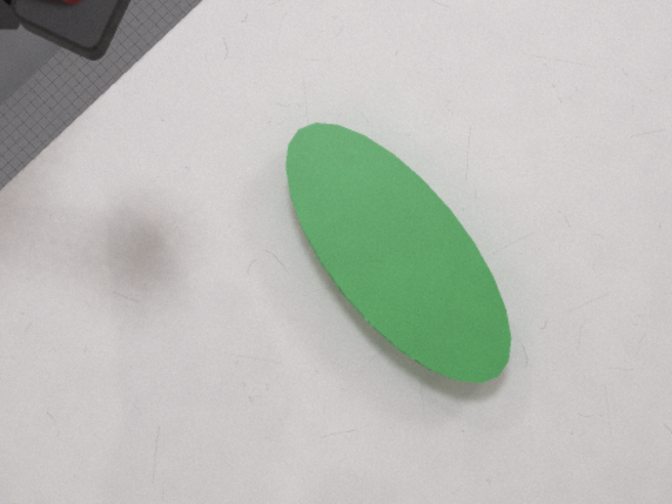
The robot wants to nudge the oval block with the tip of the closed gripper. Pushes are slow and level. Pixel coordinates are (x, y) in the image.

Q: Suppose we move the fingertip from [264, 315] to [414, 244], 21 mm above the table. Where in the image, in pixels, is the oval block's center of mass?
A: [396, 253]

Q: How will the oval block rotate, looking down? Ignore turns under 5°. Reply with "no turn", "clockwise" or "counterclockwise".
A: no turn
